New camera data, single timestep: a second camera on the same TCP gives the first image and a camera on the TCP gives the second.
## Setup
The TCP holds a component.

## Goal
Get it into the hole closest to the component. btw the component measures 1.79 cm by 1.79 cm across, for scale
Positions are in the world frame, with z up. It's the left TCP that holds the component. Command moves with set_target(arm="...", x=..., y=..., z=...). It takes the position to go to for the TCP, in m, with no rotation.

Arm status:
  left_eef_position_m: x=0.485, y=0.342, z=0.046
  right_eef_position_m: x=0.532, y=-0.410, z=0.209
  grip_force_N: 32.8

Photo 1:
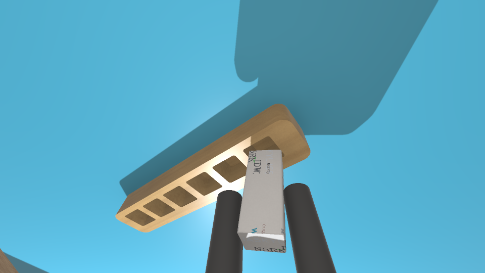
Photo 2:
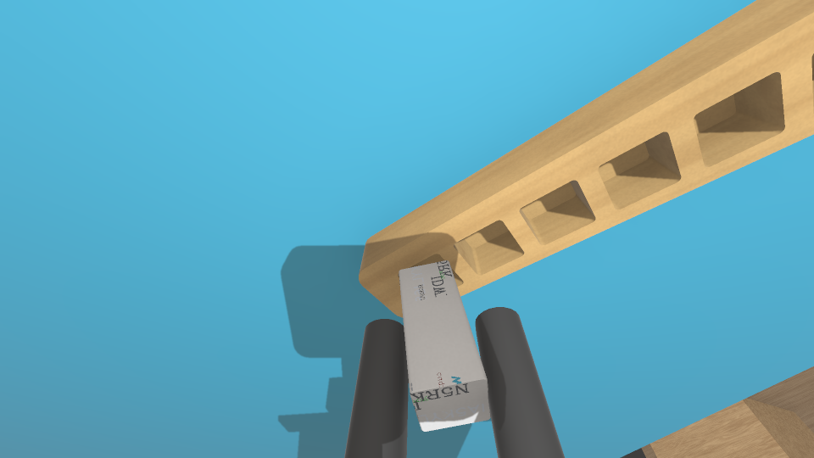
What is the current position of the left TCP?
x=0.485, y=0.342, z=0.046
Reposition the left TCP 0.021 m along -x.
set_target(arm="left", x=0.464, y=0.342, z=0.046)
